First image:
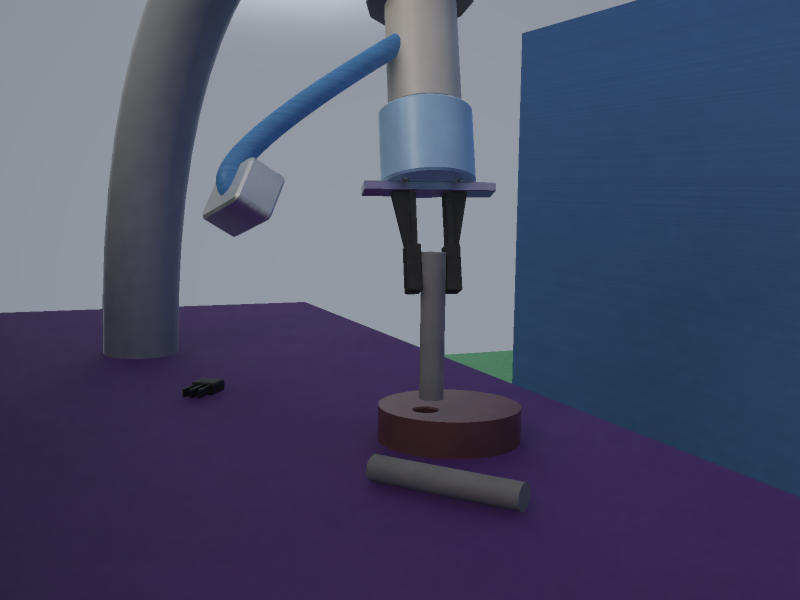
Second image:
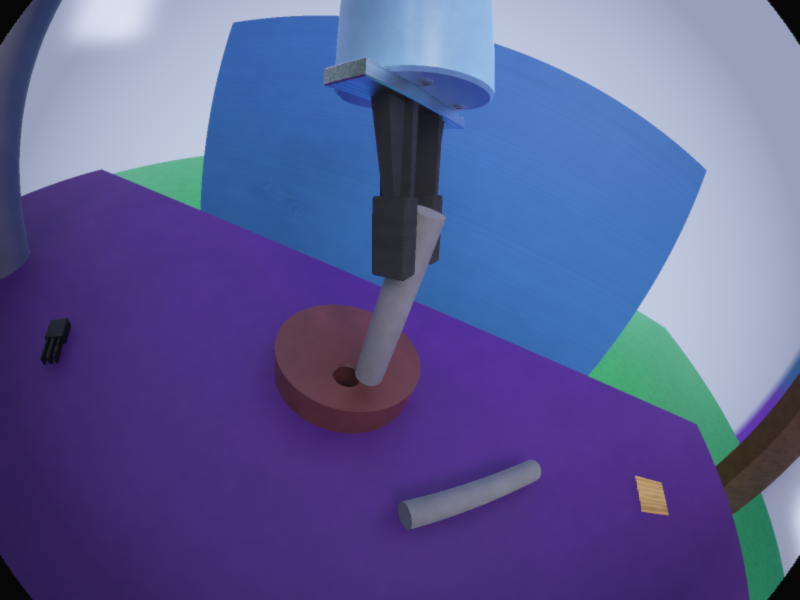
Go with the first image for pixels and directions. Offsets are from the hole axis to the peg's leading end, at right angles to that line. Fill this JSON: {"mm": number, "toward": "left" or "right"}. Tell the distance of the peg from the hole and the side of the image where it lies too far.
{"mm": 3.3, "toward": "right"}

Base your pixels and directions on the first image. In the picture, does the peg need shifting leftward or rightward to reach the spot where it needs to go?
It needs shifting leftward.

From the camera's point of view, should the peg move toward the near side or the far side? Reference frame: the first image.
Toward the far side.
